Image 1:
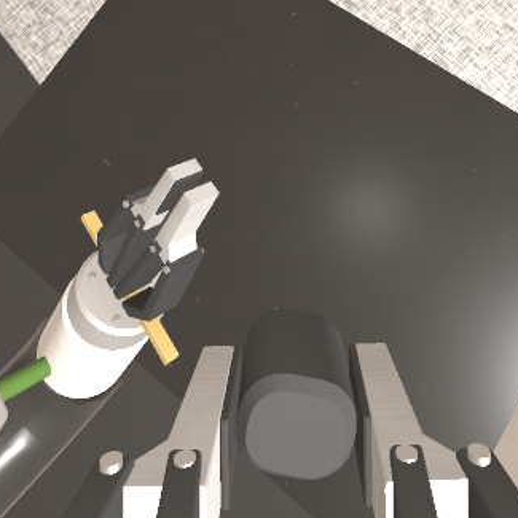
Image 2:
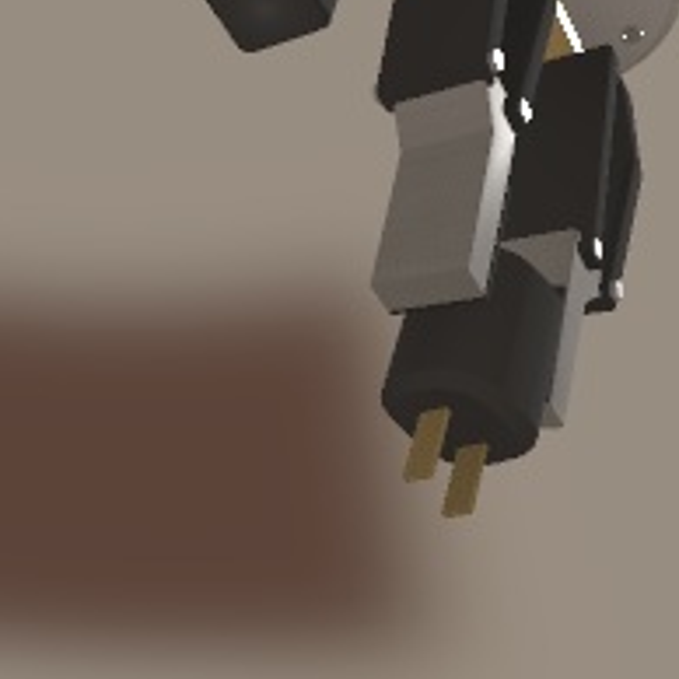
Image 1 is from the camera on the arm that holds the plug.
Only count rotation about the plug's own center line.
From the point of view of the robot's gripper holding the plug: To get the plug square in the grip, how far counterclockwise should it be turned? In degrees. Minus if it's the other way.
13
